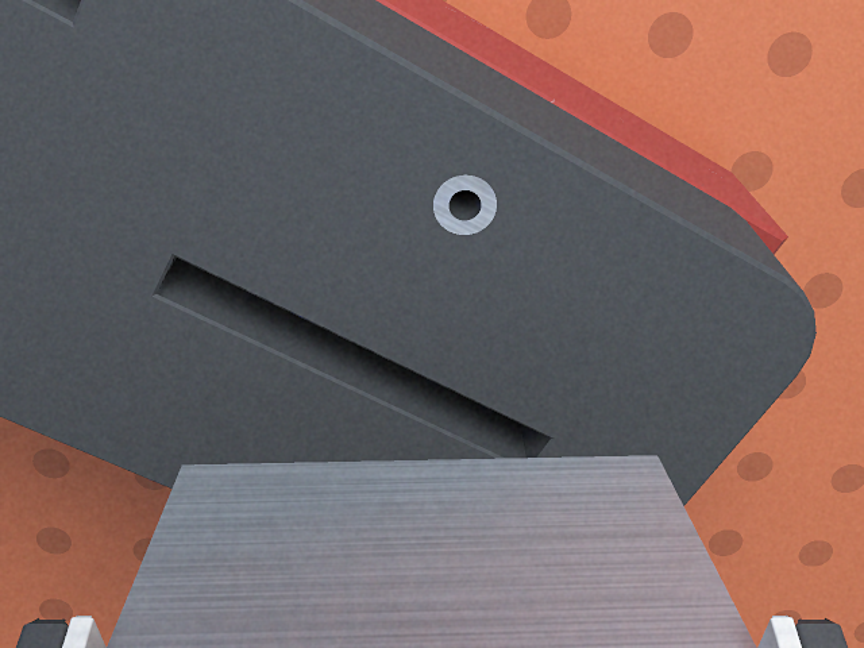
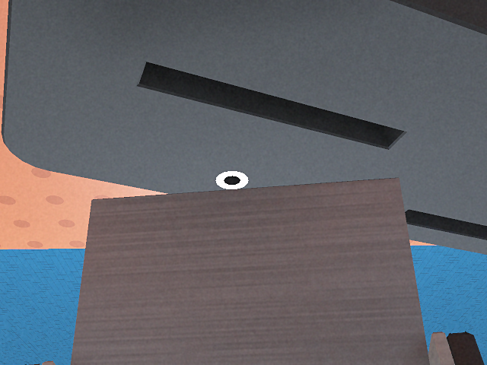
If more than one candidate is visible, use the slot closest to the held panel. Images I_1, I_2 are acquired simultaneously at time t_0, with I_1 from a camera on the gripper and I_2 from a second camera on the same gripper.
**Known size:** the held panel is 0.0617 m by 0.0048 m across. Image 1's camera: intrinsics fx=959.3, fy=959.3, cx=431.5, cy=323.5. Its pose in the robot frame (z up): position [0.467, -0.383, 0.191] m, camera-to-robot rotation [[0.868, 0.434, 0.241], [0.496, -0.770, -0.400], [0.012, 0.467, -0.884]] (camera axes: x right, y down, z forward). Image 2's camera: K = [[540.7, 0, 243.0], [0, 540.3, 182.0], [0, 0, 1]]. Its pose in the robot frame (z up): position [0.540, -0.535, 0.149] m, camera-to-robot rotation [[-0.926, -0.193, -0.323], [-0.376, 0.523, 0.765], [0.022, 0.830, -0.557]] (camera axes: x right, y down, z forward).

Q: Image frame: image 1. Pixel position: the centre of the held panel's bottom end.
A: (421, 475)
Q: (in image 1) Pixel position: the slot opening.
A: (362, 370)
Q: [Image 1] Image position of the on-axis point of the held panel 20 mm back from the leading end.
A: (426, 567)
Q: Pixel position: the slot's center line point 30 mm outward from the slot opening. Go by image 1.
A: (349, 494)
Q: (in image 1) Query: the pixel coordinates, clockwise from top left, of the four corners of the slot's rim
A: (173, 257), (551, 439), (528, 470), (155, 295)
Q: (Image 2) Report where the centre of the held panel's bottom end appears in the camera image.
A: (242, 193)
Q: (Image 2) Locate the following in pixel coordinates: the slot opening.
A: (280, 110)
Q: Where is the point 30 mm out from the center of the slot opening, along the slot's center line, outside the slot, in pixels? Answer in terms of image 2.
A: (289, 224)
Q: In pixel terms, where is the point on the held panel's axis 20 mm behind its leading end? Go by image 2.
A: (243, 290)
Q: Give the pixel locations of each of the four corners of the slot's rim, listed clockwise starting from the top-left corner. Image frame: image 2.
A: (146, 63), (404, 132), (388, 148), (138, 85)
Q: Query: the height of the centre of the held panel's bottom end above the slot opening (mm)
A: 23 mm
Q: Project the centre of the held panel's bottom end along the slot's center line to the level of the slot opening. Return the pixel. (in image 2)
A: (239, 107)
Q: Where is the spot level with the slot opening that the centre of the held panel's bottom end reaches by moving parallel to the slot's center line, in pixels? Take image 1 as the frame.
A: (421, 383)
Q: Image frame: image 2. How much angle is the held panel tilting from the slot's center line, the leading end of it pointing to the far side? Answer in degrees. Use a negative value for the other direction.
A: -7
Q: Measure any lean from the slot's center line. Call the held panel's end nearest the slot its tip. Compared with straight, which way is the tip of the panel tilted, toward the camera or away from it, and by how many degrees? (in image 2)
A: Toward the camera, 7°
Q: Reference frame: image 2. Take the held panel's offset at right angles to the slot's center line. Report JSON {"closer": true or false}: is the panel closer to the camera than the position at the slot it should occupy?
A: {"closer": true}
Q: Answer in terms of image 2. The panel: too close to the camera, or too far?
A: Too close
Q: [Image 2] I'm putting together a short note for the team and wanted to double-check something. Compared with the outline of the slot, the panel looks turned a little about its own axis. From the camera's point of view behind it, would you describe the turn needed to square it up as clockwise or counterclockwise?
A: Clockwise
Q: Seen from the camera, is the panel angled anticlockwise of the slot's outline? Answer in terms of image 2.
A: Yes
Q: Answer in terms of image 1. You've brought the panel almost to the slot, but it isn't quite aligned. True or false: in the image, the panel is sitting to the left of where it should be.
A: False
